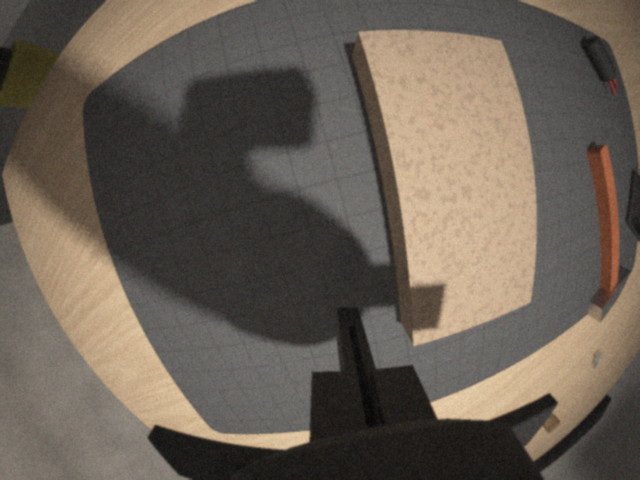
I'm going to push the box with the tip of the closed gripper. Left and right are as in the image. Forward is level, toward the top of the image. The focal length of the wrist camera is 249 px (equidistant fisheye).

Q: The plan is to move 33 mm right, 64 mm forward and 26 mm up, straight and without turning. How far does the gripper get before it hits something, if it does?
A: All the way

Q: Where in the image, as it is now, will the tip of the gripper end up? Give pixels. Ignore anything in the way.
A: (447, 199)

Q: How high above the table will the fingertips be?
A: 44 mm

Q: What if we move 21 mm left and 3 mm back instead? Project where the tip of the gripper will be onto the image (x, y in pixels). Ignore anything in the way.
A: (306, 326)

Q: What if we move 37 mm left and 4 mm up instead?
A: (274, 325)

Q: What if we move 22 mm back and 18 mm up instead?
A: (347, 376)

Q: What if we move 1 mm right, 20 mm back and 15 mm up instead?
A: (348, 369)

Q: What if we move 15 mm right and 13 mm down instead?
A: (371, 308)
